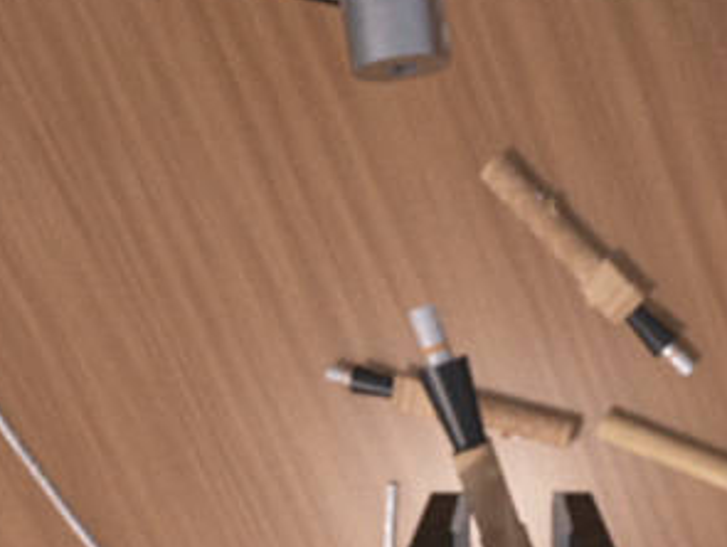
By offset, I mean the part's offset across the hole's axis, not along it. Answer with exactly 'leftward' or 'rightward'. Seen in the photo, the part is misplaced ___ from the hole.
leftward

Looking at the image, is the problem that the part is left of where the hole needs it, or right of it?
It's left of it.

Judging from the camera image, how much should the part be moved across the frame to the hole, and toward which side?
1.9 mm toward the right

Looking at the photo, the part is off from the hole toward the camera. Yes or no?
No

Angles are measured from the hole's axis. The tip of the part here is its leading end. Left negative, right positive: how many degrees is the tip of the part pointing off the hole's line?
-12°
